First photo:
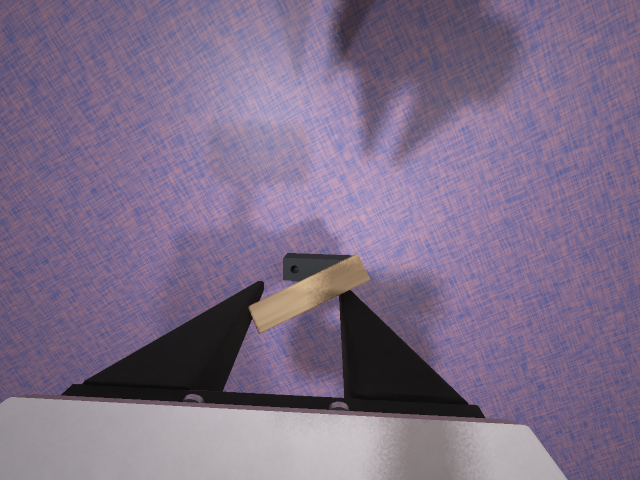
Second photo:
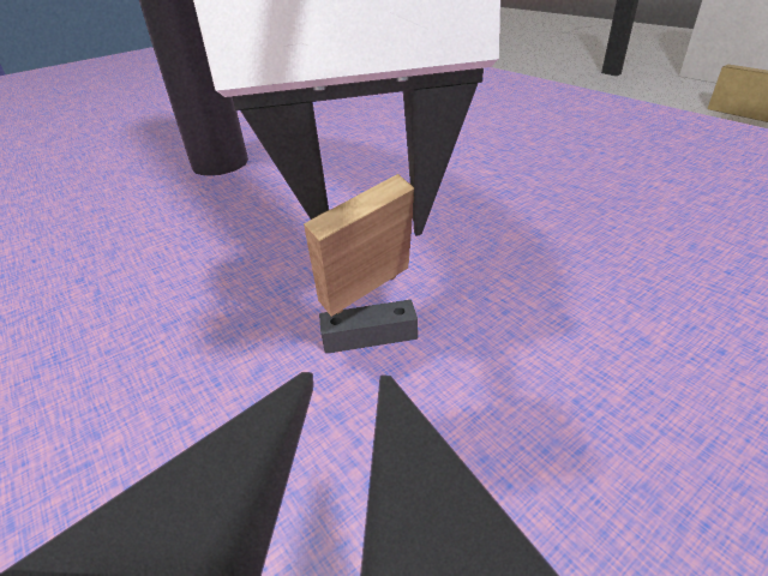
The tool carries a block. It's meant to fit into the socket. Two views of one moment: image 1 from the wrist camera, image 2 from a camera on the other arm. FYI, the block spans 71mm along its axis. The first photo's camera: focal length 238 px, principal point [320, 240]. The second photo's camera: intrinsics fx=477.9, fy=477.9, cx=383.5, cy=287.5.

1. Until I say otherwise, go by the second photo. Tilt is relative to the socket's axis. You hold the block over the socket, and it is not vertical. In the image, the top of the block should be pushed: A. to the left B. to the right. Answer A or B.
A
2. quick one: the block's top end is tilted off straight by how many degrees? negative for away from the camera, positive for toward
+17°
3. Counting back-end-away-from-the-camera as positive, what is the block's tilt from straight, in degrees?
-17 degrees
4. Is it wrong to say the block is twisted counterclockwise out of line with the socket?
No
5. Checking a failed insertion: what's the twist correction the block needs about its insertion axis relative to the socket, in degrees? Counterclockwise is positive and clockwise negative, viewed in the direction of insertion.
-28°
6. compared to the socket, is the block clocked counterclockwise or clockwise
counterclockwise
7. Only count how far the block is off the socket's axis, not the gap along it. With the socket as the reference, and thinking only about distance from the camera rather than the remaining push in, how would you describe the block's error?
Further from the camera than the target
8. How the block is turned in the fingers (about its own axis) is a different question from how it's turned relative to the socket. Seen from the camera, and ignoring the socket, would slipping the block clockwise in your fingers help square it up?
Yes
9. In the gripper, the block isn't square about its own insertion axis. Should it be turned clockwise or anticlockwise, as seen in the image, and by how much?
clockwise, 28°
